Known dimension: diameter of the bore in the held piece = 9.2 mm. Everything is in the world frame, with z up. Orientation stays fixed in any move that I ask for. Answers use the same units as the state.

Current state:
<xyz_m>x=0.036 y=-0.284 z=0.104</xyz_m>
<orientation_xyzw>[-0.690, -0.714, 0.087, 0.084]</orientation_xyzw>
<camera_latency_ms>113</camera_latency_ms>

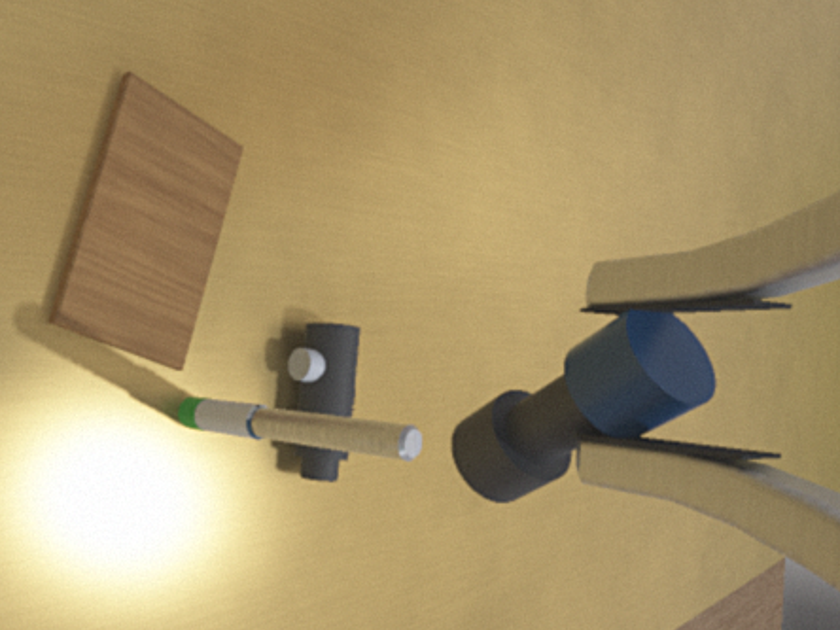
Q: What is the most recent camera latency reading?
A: 113 ms
